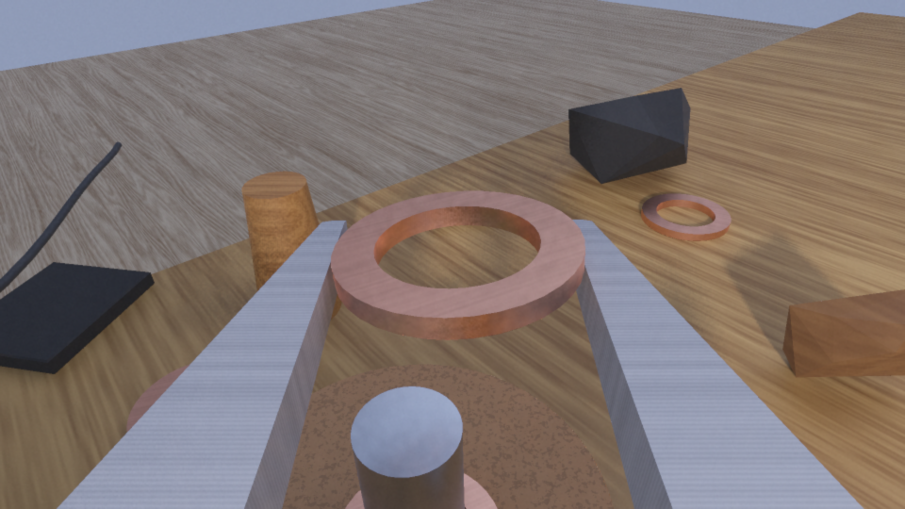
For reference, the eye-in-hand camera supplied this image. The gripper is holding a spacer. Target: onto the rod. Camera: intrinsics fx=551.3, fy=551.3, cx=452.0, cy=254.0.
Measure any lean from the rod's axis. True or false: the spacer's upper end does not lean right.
true

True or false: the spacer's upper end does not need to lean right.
false

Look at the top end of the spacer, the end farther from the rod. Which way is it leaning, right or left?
Left

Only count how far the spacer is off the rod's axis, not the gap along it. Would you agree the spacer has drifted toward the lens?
No

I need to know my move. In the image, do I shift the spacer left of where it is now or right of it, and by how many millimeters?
Left of it, 11 mm

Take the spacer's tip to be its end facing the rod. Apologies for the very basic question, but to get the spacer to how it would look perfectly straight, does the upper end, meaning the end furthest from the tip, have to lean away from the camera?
No

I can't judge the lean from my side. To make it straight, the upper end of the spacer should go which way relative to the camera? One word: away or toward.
toward
